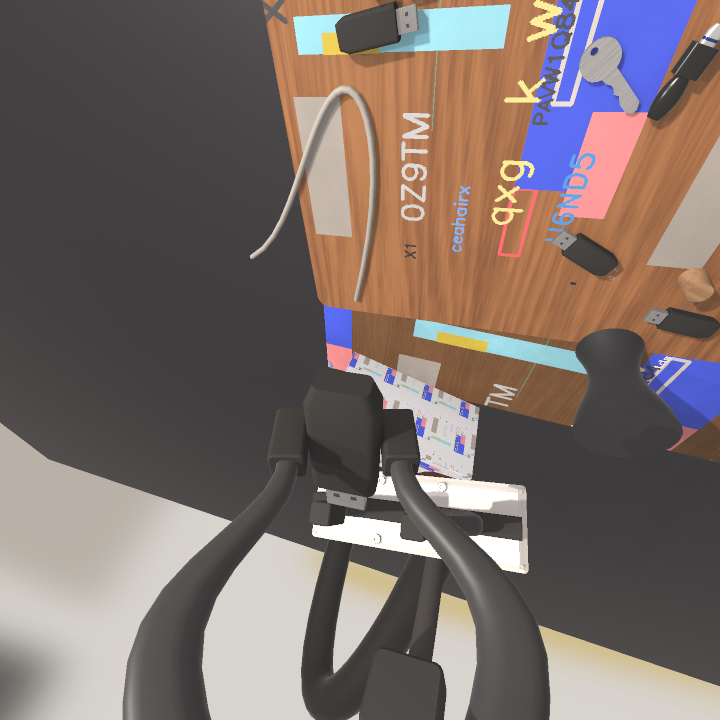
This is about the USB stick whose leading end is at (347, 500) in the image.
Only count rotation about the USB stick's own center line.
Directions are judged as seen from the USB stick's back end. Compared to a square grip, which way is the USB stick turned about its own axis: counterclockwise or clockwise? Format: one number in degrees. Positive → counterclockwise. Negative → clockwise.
-14
